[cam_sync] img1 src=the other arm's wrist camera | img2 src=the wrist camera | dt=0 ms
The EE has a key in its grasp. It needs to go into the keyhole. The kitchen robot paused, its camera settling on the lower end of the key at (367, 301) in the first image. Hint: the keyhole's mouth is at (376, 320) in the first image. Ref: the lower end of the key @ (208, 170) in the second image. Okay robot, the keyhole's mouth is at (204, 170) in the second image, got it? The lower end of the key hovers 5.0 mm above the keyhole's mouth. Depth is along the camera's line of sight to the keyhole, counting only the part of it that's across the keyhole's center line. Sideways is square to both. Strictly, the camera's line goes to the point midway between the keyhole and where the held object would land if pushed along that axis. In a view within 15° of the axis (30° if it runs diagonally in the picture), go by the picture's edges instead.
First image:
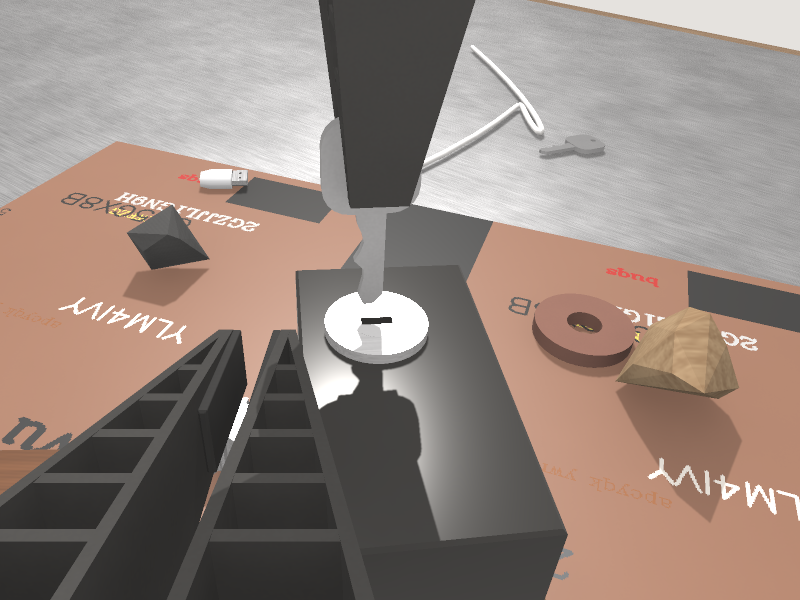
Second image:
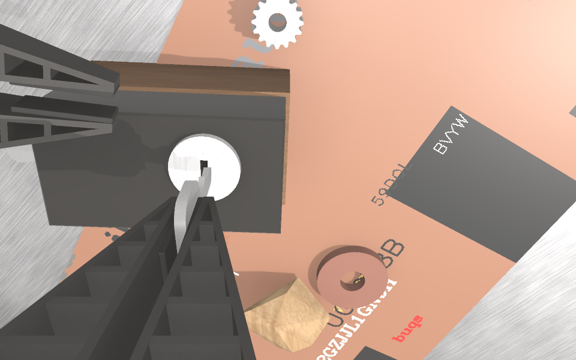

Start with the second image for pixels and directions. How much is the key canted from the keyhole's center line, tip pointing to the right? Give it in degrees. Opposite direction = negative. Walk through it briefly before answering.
Tip at (208, 170)
20 mm back along its center line: (200, 194)
If it were straight, that would be at (199, 195)
The difference has a component of 0.4 px to the right
At about 2.96 px/mm, that's 0.4 / 2.96 = 0.1 mm
Its tail end leans asin(0.1 / 20) = 0° that way
Answer: 0
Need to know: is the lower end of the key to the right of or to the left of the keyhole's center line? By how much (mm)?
1.5 mm right
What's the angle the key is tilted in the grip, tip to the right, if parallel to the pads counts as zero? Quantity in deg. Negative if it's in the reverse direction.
-1
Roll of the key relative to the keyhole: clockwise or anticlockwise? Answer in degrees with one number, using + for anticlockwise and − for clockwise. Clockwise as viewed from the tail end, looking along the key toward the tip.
2
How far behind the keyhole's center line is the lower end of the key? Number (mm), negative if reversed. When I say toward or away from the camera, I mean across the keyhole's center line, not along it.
-3.2
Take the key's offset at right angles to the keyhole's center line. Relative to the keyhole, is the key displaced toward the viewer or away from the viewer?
Toward the viewer
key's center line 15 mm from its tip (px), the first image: (368, 254)
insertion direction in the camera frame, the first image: [-0.06, 0.80, 0.60]
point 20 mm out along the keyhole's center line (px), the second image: (195, 194)
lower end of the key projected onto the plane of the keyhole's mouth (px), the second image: (210, 164)
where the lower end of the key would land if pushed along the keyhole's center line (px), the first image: (366, 315)
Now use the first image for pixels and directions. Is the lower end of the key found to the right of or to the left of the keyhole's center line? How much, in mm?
2.8 mm left
